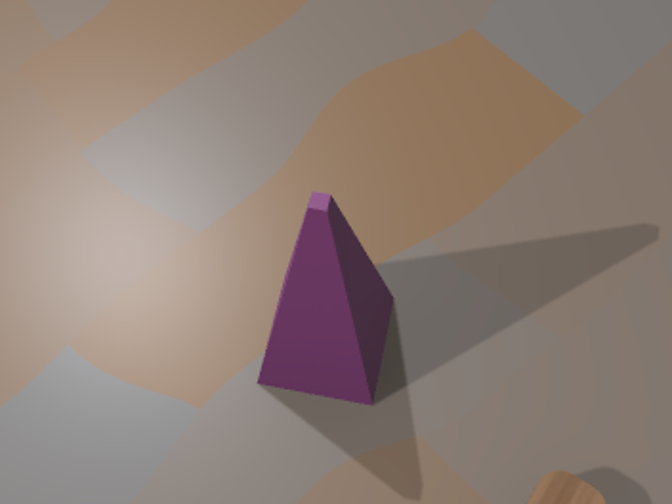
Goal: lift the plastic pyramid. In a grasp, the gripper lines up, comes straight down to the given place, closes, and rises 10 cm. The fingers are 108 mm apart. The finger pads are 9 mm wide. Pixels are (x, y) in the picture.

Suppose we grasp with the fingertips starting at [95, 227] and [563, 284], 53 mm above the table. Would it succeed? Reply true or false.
true
